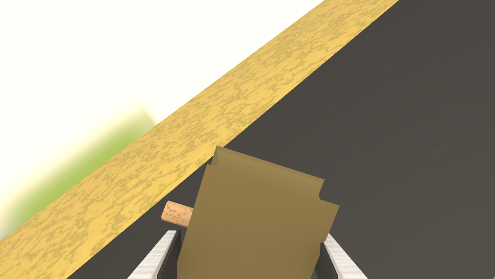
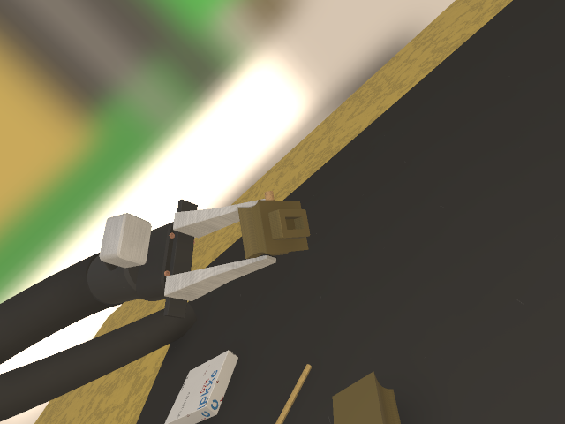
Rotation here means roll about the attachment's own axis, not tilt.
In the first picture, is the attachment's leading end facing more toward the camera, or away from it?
Away
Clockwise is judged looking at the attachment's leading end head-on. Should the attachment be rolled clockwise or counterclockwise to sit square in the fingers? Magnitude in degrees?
Clockwise, 18°
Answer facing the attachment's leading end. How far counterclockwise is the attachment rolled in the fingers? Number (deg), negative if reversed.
+18
